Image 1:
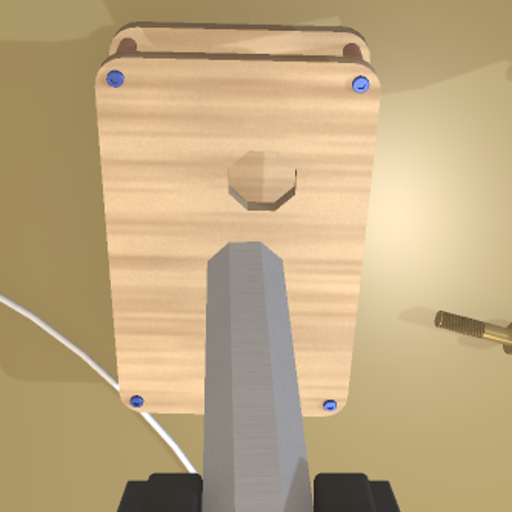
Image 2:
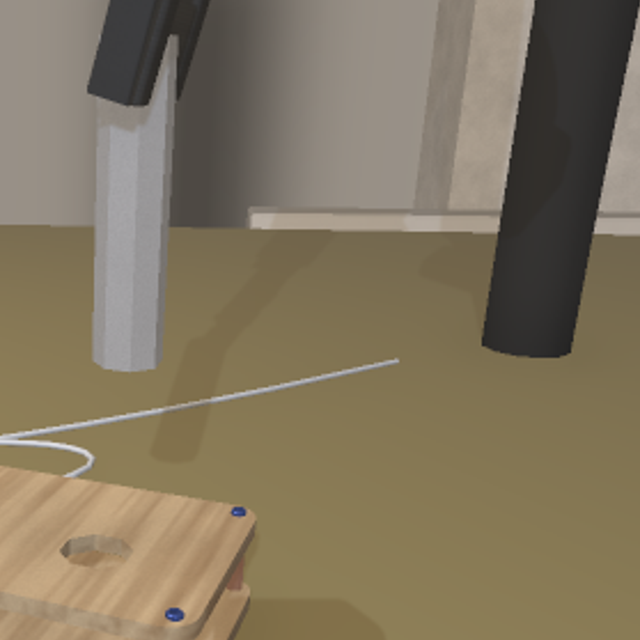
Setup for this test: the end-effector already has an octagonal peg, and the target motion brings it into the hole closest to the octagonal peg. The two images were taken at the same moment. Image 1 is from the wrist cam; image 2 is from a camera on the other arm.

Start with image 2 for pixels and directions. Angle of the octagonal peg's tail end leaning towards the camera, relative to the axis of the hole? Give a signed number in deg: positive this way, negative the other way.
3
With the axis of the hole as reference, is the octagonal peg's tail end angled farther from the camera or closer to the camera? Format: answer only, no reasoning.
closer
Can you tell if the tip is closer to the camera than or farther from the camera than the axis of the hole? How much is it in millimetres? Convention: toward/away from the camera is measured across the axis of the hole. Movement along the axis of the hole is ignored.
1.8 mm farther
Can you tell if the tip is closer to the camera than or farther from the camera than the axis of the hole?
farther
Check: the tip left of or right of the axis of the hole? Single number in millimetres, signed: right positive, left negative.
6.9
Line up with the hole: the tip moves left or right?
left
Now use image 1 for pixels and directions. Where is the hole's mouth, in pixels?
(262, 181)
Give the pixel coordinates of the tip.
(245, 273)
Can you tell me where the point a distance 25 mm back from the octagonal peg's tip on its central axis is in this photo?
(248, 346)
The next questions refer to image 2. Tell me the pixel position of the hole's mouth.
(96, 550)
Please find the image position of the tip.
(127, 360)
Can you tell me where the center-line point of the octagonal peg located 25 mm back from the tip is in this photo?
(130, 262)
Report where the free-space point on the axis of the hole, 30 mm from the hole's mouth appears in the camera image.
(98, 446)
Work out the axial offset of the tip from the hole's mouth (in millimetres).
52.4
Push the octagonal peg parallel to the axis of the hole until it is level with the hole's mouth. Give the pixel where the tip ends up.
(122, 548)
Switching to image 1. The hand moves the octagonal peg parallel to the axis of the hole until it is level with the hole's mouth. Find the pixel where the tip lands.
(247, 162)
